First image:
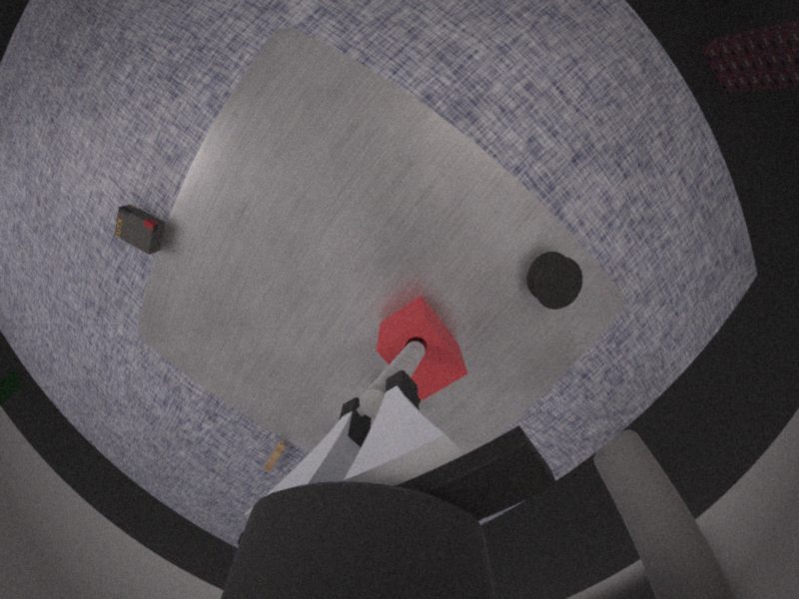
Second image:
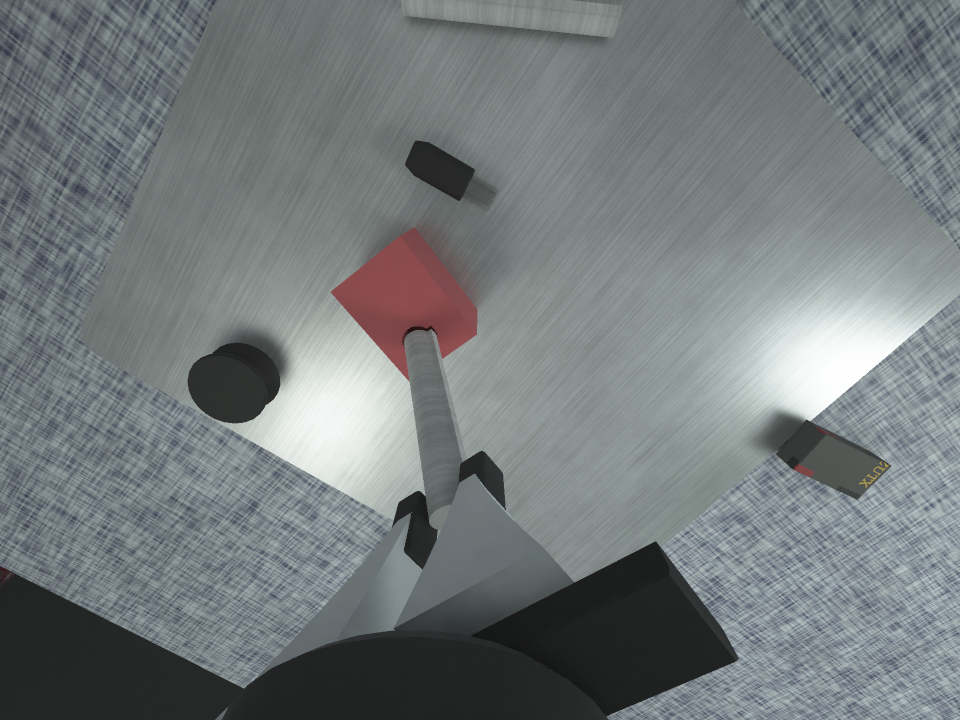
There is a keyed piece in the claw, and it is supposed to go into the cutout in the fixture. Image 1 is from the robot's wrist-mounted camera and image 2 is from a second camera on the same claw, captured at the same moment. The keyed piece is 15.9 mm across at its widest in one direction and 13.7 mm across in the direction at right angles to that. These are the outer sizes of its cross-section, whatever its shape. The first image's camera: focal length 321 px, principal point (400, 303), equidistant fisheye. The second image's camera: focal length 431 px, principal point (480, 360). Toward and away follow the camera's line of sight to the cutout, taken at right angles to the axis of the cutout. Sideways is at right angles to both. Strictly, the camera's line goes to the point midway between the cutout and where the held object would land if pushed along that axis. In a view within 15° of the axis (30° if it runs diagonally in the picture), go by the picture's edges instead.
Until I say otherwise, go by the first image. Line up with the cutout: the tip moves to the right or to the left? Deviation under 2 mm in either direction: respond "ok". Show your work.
Tip at (415, 350), cutout at (416, 346)
Gap along the axis ≈ 4.2 mm
Pushed straight in, it lands at (415, 347)
Its miss has a component of 1.3 px to the left
Scale that way ≈ 1.41 px/mm
Offset = 1.3 / 1.41 = 0.9 mm
Answer: ok
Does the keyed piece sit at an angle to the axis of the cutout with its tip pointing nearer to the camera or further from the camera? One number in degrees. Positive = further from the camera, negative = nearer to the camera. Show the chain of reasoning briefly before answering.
Tip at (415, 350)
50 mm back along its center line: (399, 372)
If it were straight, that would be at (418, 395)
The difference has a component of 20.7 px nearer to the camera
At about 1.44 px/mm, that's 20.7 / 1.44 = 14.4 mm
Its back end leans asin(14.4 / 50) = 17° that way, so its tip points further from the camera
Answer: +17
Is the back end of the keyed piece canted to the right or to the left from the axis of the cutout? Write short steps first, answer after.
Tip at (415, 350)
50 mm back along its center line: (399, 372)
If it were straight, that would be at (418, 395)
The difference has a component of 17.4 px to the left
At about 1.8 px/mm, that's 17.4 / 1.8 = 9.7 mm
Its back end leans asin(9.7 / 50) = 11° that way, so its tip points to the right
Answer: Left
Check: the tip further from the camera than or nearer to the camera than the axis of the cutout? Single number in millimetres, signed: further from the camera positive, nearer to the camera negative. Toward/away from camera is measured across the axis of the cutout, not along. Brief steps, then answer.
The first image: tip at (415, 350), cutout at (416, 346)
The second image: tip at (418, 342), cutout at (418, 341)
Let g be the gap along the axis, d the offset away from the first image's camera, and s the offset to the right in the first image
s ≈ -0.9 mm
In the first image it looks 3.0 mm out along the axis: 0.5 g + 0.87 d = 3.0
In the second image it looks 0.2 mm out along the axis: 0.36 g - 0.82 d + 0.45 s = 0.2
Solving: g = 4.1 mm, d = 1.1 mm
Answer: +1.1
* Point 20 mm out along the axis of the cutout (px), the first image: (417, 361)
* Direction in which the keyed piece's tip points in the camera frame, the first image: [0.22, -0.10, 0.97]
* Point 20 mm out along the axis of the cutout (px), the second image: (412, 356)
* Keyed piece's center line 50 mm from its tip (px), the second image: (432, 415)
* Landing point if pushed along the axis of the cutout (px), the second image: (419, 339)
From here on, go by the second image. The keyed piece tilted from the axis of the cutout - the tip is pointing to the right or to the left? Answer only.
Left
